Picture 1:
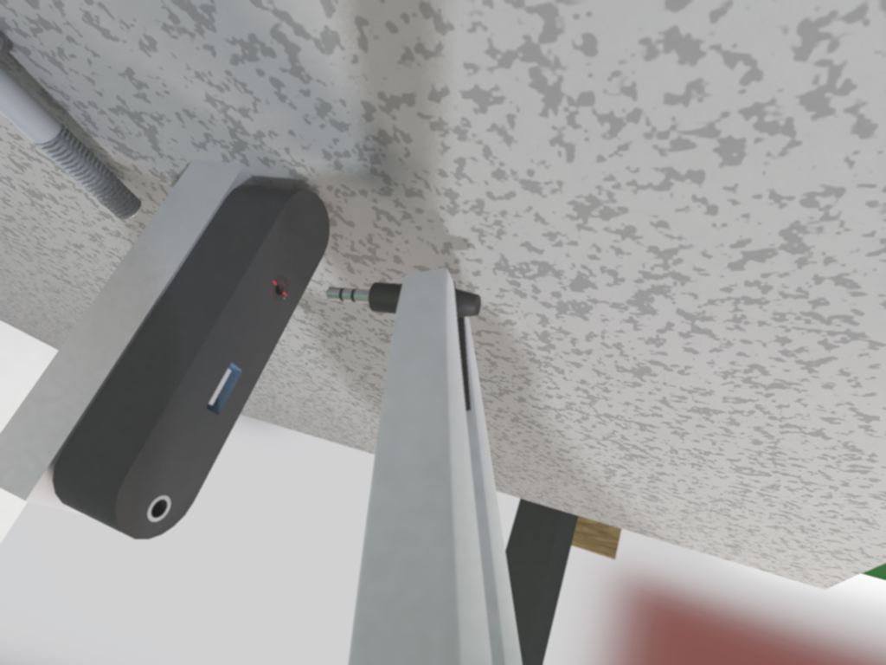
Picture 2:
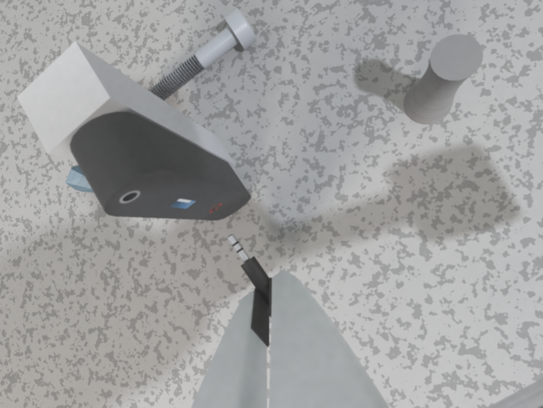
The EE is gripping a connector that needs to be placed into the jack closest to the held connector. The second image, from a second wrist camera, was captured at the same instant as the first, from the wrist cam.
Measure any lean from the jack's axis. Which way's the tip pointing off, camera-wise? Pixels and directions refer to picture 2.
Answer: Toward the camera.
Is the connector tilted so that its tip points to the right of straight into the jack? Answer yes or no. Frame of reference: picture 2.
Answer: no
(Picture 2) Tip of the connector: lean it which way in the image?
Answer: Right
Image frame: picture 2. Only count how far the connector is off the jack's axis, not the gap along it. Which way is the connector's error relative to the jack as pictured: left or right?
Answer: Left
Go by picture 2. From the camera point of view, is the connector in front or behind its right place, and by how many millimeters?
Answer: Behind, 2.9 mm
